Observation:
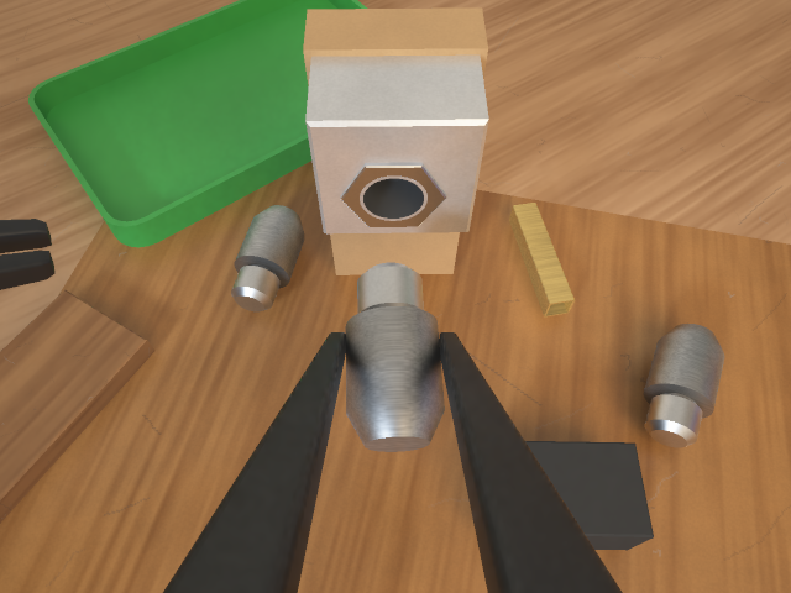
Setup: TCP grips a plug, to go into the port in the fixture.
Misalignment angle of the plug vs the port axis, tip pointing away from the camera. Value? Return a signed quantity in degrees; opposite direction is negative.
-5

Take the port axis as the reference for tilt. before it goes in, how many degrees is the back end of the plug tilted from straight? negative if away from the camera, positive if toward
-5°

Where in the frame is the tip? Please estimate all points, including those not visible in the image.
(389, 273)

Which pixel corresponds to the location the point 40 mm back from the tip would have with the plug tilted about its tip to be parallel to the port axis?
(391, 433)

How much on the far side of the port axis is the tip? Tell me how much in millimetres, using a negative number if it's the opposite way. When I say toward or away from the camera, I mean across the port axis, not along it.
-2

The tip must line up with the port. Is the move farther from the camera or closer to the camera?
farther

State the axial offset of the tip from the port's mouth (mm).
25 mm

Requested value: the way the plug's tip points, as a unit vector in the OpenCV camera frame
[-0.04, -0.89, 0.45]

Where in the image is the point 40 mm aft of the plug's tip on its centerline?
(396, 437)

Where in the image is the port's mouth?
(393, 199)

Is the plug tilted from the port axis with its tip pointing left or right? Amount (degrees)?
left, 2 deg

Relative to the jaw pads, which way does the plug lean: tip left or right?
left

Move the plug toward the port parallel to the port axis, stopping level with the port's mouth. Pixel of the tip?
(388, 195)
